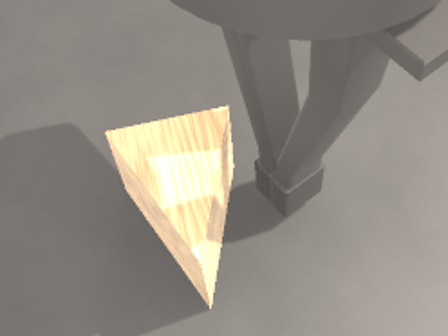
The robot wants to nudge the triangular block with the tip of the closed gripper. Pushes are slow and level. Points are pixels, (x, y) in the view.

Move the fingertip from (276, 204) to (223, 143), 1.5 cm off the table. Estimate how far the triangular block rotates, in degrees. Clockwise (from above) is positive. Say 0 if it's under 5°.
-26
